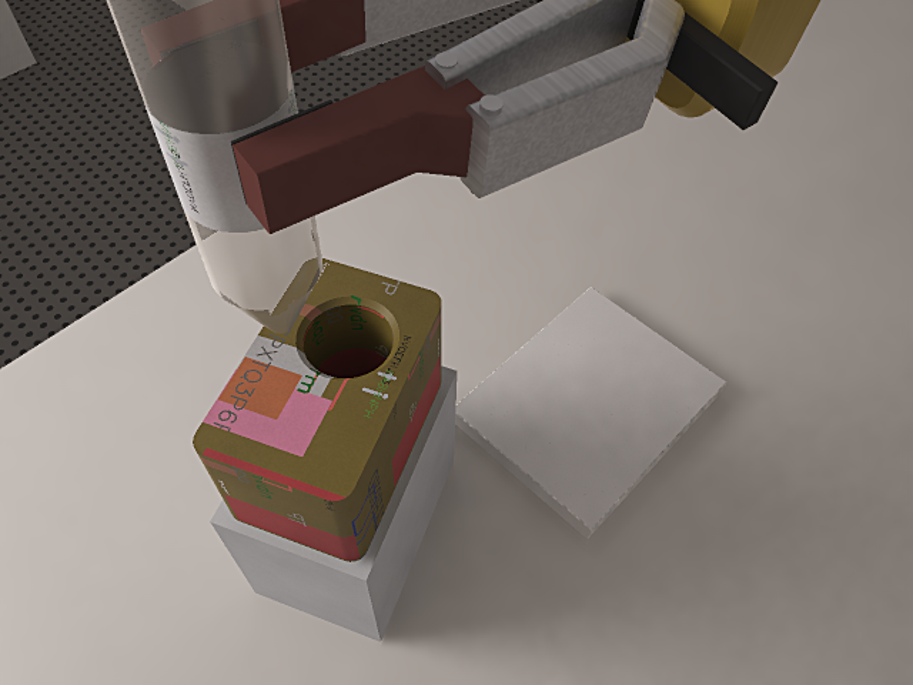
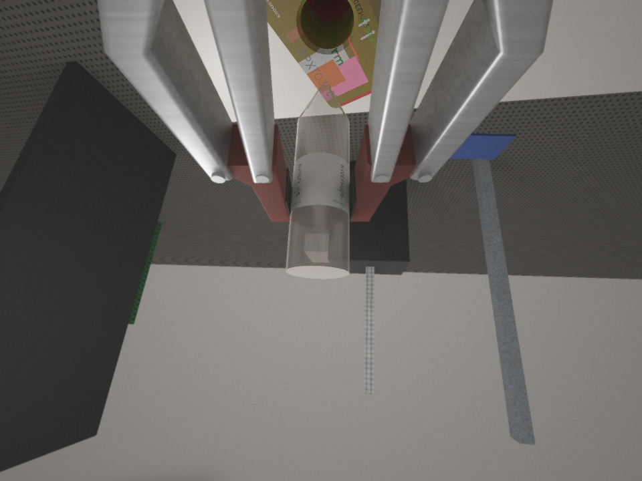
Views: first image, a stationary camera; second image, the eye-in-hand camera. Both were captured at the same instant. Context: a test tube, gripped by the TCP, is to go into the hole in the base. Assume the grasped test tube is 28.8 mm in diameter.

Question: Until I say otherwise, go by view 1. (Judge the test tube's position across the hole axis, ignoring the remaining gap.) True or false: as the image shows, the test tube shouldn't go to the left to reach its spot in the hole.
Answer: True
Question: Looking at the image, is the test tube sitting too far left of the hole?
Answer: Yes
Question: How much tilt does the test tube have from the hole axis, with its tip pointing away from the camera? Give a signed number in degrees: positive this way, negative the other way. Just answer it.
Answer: +2
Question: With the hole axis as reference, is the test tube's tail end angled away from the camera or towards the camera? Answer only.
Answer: Towards
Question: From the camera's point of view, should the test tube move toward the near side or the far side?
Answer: Toward the far side.
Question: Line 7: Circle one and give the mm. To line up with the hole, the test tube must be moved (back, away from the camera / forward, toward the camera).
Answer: Back, away from the camera, 7.9 mm
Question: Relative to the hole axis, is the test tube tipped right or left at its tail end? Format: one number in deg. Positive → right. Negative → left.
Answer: +1
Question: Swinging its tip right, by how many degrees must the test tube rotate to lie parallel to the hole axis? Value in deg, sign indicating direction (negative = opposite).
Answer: +1
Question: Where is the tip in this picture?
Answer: (281, 323)
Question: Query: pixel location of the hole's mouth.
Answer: (347, 336)
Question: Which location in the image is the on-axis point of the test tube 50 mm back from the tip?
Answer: (248, 198)
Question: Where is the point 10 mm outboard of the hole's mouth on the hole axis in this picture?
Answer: (344, 318)
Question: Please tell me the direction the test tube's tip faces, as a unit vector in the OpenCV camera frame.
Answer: [-0.04, 0.56, 0.83]
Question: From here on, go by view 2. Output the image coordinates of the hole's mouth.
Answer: (326, 24)
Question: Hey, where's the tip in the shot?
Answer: (324, 90)
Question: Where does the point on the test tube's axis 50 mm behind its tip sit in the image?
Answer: (321, 162)
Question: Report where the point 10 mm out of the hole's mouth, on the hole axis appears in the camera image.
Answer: (325, 37)
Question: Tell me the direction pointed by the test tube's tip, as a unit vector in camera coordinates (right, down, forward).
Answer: [0.04, -0.95, 0.32]
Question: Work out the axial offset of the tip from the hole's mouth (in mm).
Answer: 24.1 mm
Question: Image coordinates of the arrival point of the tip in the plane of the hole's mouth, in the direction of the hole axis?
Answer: (327, 60)
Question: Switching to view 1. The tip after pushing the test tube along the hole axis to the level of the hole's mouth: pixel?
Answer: (294, 369)
